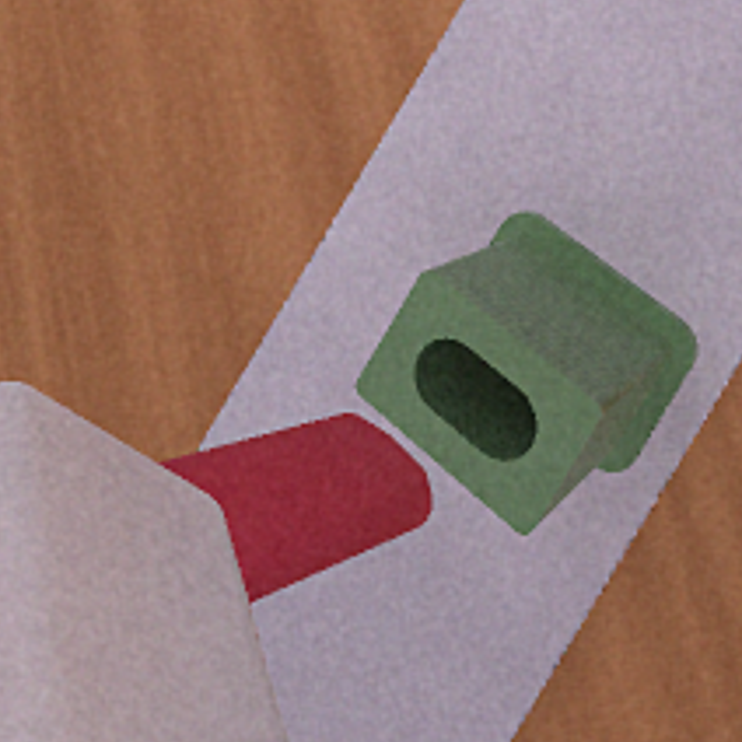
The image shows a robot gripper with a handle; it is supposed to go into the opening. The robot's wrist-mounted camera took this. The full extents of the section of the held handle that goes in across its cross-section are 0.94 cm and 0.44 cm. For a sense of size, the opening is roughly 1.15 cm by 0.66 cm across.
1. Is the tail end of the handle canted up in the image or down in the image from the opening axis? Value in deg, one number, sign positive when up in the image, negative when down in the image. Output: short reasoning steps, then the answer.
Leading end at x=395, y=464
30 mm back along its center line: x=233, y=521
If it were straight, that would be at x=250, y=563
The difference has a component of 39.2 px up in the image
At about 17.87 px/mm, that's 39.2 / 17.87 = 2.2 mm
Its tail end leans asin(2.2 / 30) = 4° that way, so its leading end points down in the image
Final answer: 4
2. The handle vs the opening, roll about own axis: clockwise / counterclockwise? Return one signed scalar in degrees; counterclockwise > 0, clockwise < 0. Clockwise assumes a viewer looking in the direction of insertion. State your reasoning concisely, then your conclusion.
Across its leading end, its midline runs from x=367, y=436 to x=425, y=492
Matched to the opening, that would run from x=366, y=437 to x=425, y=491
So it's rolled about 2° clockwise
Final answer: -2
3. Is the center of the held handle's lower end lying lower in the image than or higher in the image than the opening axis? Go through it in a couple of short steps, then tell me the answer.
Leading end at x=395, y=464, opening at x=474, y=398
Gap along the axis ≈ 22.7 mm
Pushed straight in, it lands at x=474, y=410
Its miss has a component of 12.1 px down in the image
Scale that way ≈ 12.52 px/mm
Offset = 12.1 / 12.52 = 1.0 mm
Final answer: Lower
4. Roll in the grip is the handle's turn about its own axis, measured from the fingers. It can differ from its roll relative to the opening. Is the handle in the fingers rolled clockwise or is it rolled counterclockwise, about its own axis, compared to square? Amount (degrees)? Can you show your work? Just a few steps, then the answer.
Across its leading end, its midline runs from x=367, y=436 to x=425, y=492
Square in the fingers, that would run from x=366, y=437 to x=425, y=491
So it's rolled about 2° clockwise
Final answer: 2° clockwise
